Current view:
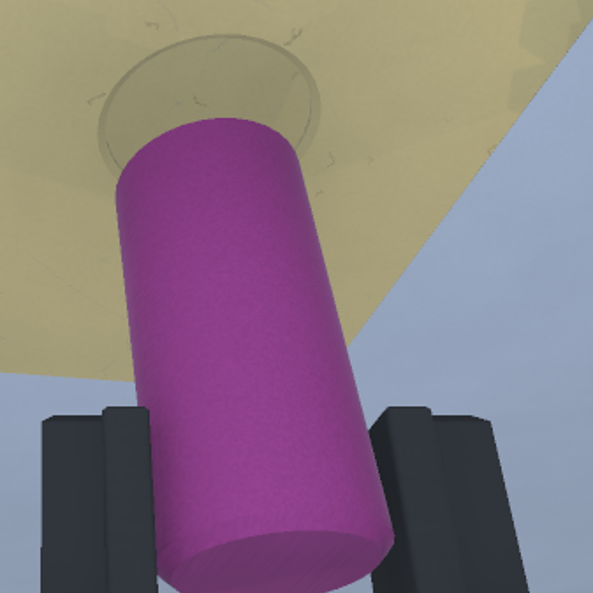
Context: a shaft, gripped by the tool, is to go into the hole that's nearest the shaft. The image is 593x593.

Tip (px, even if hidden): (205, 182)
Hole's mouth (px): (207, 130)
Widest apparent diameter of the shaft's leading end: 163 px
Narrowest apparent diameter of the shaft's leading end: 112 px
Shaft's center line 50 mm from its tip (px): (255, 461)
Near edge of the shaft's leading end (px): (197, 121)
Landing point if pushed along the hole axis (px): (201, 151)
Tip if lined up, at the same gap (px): (211, 161)
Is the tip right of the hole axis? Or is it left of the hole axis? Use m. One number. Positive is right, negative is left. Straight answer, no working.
-0.001
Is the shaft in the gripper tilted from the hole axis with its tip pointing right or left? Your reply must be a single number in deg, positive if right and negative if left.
-3
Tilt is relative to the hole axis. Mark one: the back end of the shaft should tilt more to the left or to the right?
left
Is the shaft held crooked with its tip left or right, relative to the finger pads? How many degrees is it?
Left, 3 degrees
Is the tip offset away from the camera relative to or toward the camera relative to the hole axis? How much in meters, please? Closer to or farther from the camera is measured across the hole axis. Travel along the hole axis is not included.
Away, 0.004 m
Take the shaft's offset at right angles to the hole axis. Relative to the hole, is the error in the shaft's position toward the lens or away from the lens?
Away from the lens
